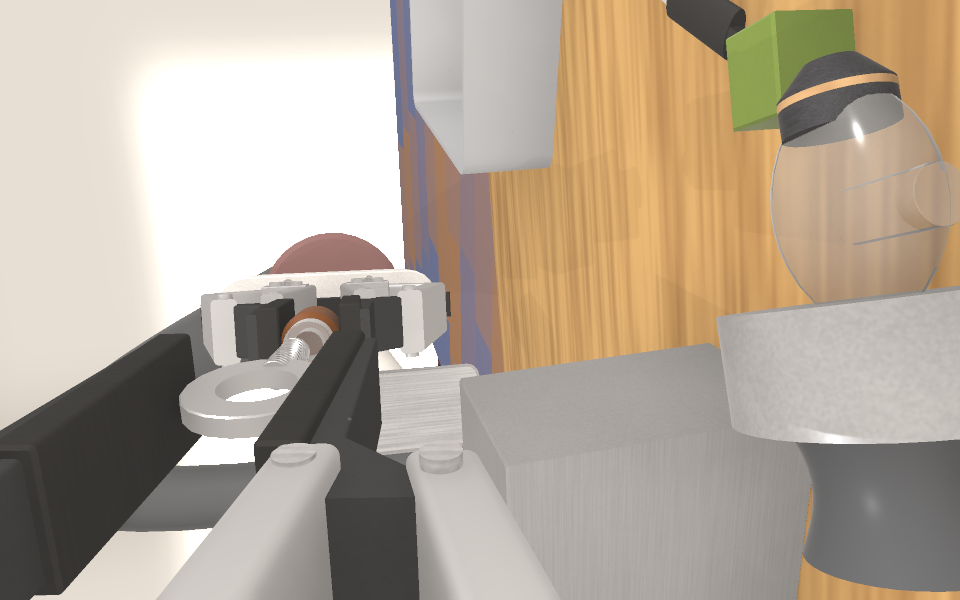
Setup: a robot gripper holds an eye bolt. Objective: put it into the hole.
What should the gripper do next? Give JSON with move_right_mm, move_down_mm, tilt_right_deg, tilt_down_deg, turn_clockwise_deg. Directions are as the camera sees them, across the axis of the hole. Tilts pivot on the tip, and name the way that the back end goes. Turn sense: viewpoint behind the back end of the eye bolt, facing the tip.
{"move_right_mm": 0.3, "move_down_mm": 2.4, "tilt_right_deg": 13, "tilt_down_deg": -13, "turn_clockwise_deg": 0}
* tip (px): (296, 350)
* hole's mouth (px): (307, 345)
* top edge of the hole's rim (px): (307, 331)
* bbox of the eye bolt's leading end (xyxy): [281, 337, 310, 364]
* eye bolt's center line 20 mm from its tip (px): (260, 392)
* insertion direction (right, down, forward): [-0.18, -0.06, 0.98]
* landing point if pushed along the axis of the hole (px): (306, 336)
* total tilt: 19°
